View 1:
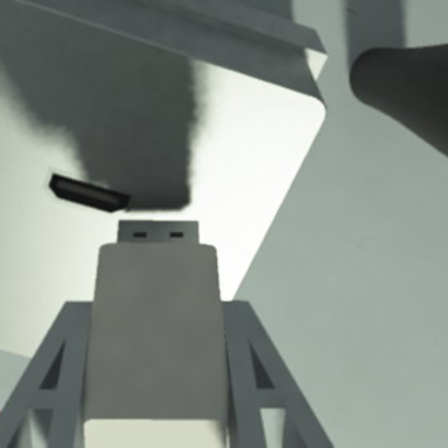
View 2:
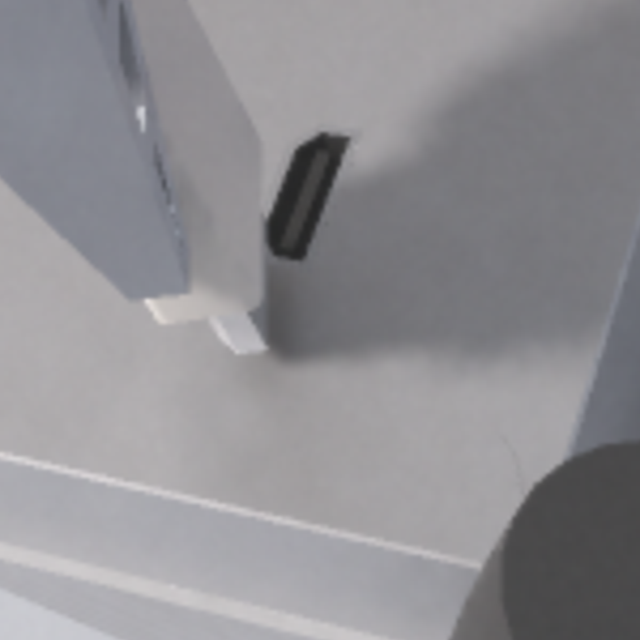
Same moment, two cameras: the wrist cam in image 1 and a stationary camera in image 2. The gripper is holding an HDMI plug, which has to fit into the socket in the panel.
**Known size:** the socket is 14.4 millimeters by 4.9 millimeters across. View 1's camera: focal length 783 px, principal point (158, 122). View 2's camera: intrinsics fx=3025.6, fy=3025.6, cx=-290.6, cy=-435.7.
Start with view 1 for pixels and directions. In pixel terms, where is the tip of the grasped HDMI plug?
(158, 228)

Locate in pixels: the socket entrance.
(88, 195)

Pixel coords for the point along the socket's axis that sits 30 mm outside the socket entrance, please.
(71, 312)

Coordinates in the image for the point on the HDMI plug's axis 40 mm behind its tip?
(156, 425)

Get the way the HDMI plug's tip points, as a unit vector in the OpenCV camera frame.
[0.01, -0.53, 0.85]

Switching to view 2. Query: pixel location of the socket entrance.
(303, 194)

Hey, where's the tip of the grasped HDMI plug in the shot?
(244, 289)

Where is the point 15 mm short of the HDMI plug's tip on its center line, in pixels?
(188, 190)

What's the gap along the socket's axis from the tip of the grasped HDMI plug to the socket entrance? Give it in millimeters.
3 mm

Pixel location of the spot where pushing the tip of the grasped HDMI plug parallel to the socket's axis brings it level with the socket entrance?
(253, 311)

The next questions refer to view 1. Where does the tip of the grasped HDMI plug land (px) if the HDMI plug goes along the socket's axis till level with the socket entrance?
(158, 217)

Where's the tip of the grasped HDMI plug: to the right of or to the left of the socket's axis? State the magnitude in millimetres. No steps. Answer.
Right, 13 mm

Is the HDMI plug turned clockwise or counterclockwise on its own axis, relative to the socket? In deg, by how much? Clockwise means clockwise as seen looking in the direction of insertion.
Counterclockwise, 19°

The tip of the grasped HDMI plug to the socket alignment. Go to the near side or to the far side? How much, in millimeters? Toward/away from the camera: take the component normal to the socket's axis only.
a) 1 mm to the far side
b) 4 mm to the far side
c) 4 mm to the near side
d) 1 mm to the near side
c

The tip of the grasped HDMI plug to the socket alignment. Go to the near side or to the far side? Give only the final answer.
Near side

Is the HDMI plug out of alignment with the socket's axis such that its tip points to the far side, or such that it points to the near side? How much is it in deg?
Near side, 4°

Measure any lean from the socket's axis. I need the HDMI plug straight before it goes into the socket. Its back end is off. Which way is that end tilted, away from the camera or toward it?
Away from the camera.

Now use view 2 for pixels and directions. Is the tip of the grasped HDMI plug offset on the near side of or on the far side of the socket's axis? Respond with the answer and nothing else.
Near side

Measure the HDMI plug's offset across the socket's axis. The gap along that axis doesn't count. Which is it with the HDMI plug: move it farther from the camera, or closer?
Move it farther from the camera, 10 mm.

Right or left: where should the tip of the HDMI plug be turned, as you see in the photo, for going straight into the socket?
left

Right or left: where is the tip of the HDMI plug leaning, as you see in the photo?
right
